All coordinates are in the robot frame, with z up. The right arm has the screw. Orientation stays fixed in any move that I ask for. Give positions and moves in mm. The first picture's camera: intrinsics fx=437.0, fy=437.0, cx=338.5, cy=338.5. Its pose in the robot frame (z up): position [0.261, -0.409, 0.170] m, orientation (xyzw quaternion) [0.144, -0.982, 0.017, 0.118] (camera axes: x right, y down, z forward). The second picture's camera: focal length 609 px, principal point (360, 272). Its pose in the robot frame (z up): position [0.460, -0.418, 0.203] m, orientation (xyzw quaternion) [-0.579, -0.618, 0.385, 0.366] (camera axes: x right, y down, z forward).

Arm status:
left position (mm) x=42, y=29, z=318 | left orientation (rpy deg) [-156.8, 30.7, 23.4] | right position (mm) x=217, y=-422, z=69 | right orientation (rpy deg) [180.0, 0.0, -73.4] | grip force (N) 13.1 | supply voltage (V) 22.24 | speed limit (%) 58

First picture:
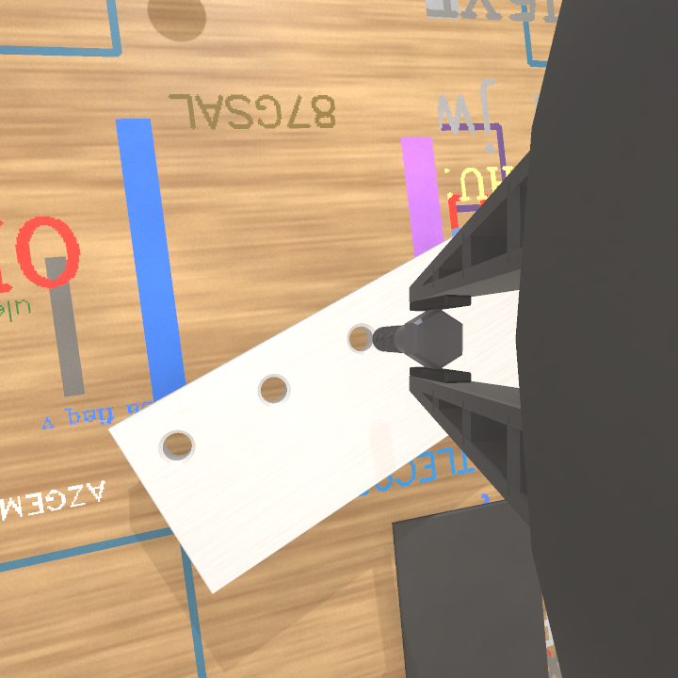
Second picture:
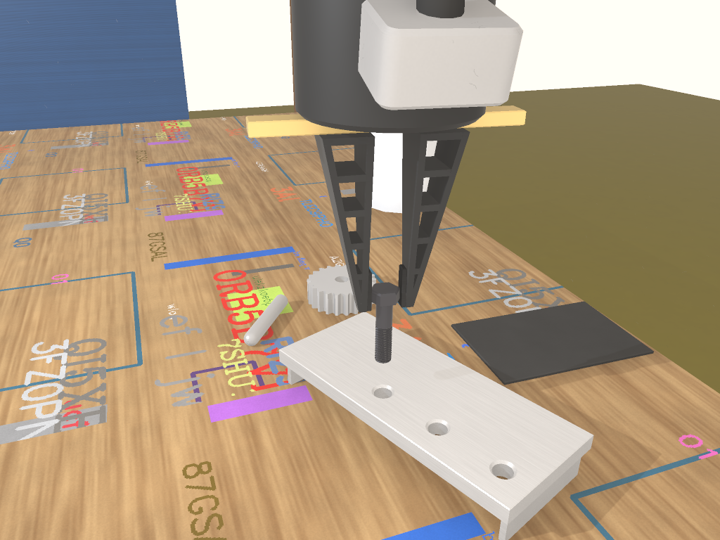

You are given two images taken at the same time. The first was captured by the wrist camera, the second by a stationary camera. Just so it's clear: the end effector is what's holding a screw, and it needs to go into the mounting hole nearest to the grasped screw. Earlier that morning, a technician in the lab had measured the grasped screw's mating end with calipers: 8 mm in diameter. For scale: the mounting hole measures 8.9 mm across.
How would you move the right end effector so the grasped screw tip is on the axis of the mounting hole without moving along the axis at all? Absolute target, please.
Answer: x=219, y=-422, z=69
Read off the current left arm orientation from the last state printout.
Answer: [-156.8, 30.7, 23.4]
